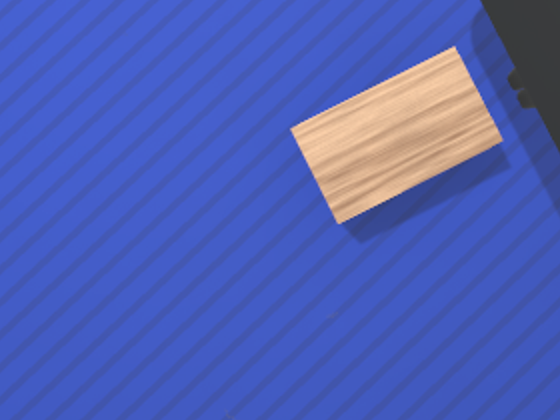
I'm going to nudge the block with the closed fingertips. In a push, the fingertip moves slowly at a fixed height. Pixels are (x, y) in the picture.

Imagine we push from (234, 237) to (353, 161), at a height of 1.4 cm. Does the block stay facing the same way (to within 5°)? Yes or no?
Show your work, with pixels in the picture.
In the picture, it goes mostly right.
The center of mass is at (392, 138).
The push's line passes through the center of mass.
Pushing right, through the center of mass, slides it with almost no turn.
Answer: Yes
